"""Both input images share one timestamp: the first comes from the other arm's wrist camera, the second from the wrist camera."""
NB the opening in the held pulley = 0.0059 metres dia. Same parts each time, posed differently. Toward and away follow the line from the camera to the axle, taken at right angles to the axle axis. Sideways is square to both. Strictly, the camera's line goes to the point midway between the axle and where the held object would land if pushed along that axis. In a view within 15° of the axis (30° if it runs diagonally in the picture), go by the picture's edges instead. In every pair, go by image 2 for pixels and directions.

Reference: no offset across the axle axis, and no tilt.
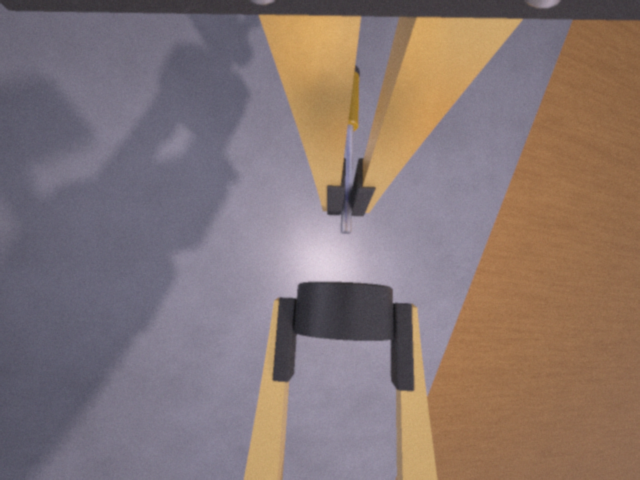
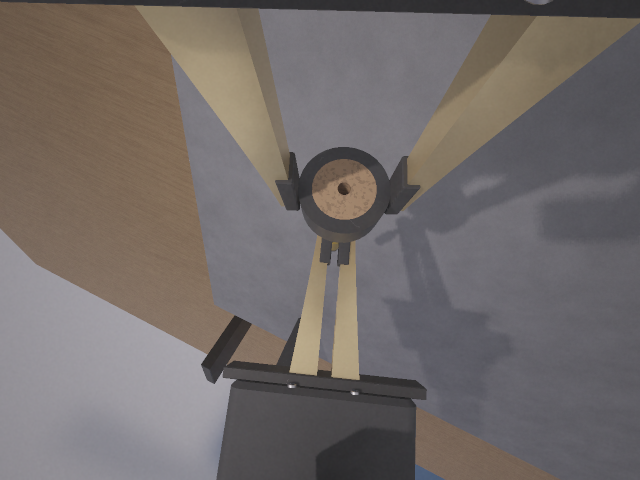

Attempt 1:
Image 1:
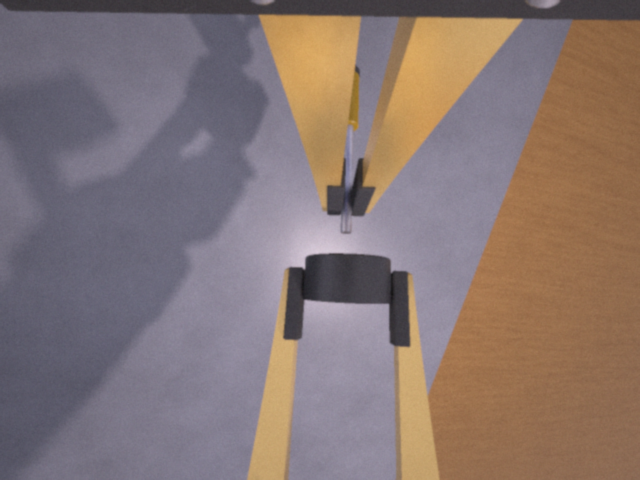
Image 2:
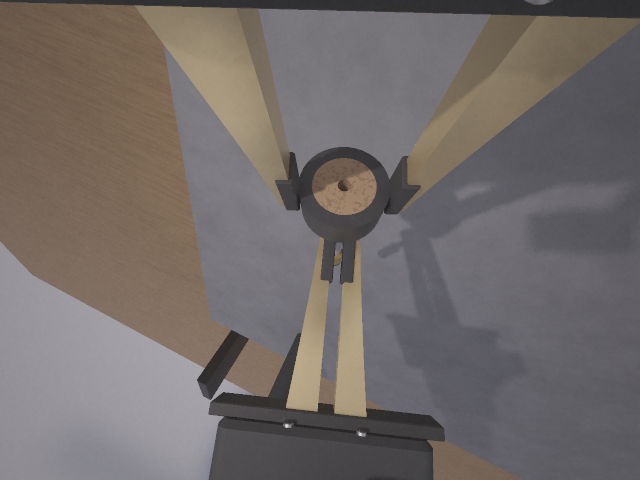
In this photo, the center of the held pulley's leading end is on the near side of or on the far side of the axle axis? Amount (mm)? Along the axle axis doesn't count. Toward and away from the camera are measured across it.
Far side, 9.9 mm
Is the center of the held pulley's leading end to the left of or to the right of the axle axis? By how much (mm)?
Left, 2.8 mm
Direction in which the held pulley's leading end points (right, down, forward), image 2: [0.01, 0.32, 0.95]

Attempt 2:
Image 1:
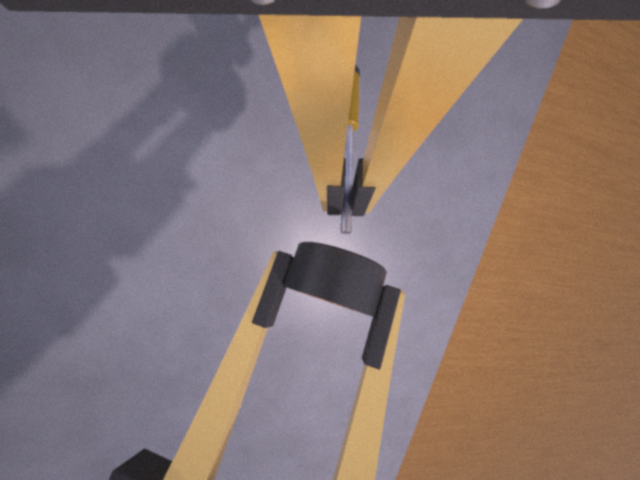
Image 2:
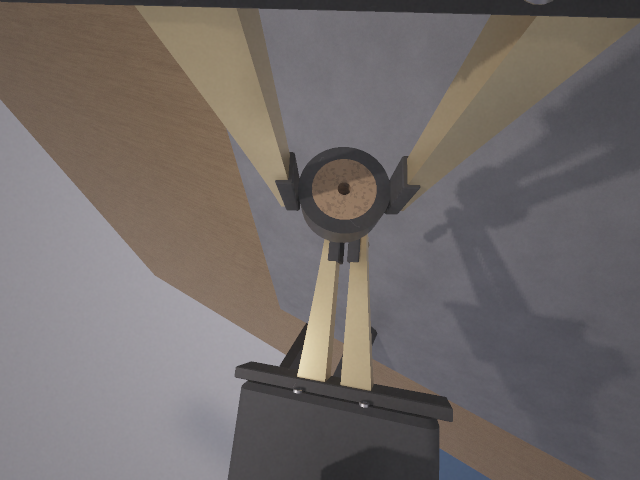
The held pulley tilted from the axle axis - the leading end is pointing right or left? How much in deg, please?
Left, 13°
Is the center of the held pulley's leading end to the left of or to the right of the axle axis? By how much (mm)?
Right, 1.2 mm
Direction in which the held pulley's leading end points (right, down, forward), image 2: [0.01, 0.21, 0.98]

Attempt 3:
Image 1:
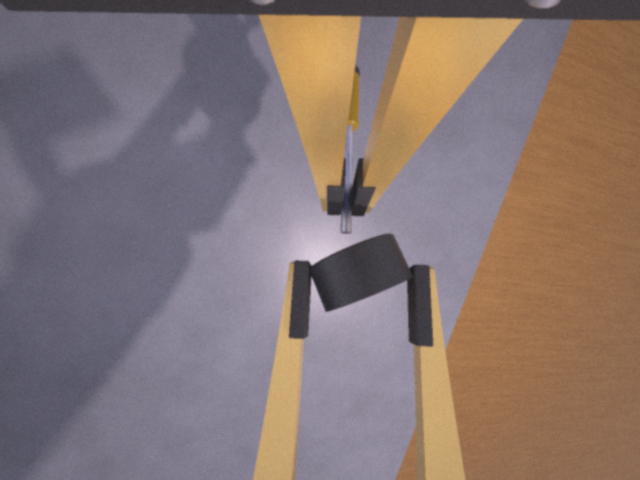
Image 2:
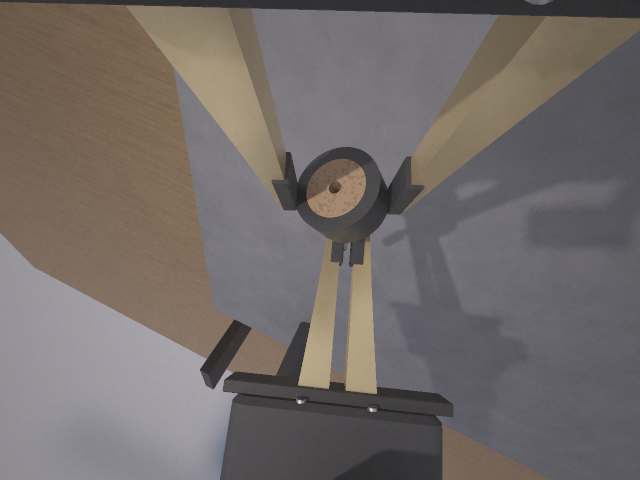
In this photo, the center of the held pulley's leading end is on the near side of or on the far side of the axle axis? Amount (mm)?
Far side, 0.4 mm
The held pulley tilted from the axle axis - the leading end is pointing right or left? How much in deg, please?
Right, 24°
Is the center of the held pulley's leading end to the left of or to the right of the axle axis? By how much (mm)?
Left, 2.4 mm
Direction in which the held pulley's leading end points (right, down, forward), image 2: [0.42, 0.28, 0.86]
